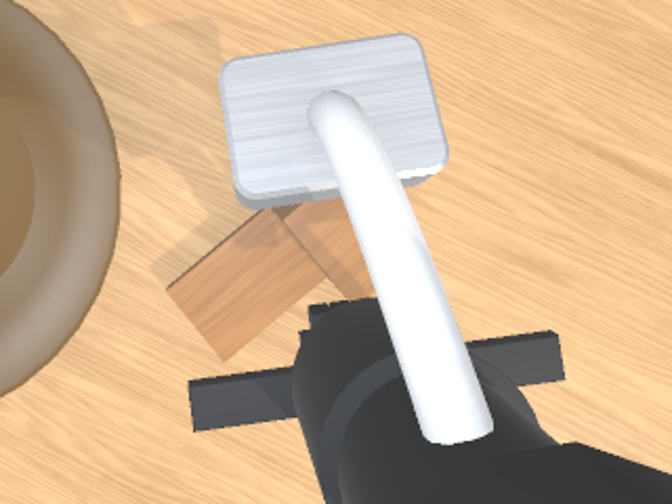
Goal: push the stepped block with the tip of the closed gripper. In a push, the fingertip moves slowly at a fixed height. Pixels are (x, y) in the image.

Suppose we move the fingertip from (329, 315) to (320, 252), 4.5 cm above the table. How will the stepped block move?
It slides, and turns counterclockwise by about 20° (seen from above).
